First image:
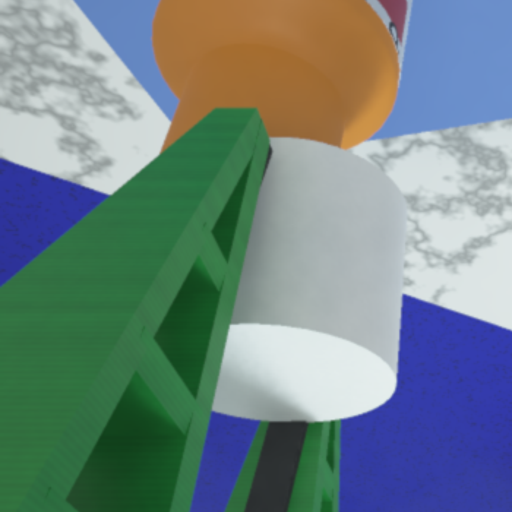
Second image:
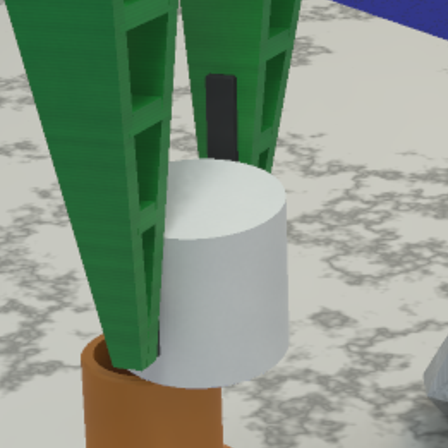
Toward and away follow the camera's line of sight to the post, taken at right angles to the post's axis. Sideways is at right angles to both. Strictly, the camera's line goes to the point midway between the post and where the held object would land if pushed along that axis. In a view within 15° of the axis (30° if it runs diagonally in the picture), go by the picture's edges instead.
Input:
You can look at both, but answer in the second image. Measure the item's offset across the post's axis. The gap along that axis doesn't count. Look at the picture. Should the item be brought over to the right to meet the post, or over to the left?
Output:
left
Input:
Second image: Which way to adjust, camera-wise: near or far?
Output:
Far.
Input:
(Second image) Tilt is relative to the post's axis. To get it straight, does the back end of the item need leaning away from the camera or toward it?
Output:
Away from the camera
